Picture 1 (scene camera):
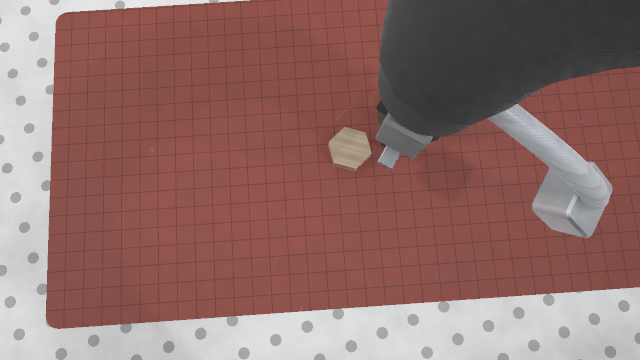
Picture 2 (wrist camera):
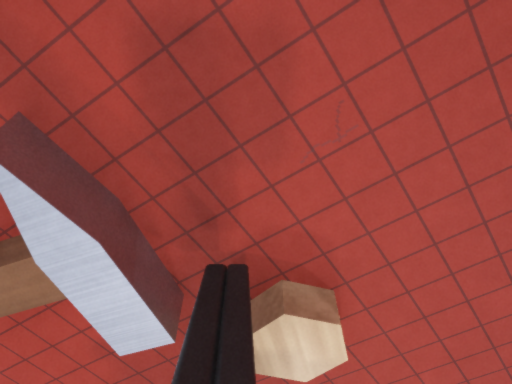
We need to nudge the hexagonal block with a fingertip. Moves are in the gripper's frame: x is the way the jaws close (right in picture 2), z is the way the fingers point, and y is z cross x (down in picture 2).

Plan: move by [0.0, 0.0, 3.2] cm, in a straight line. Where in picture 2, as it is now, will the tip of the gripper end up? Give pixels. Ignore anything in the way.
[233, 215]

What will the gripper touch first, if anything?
The table
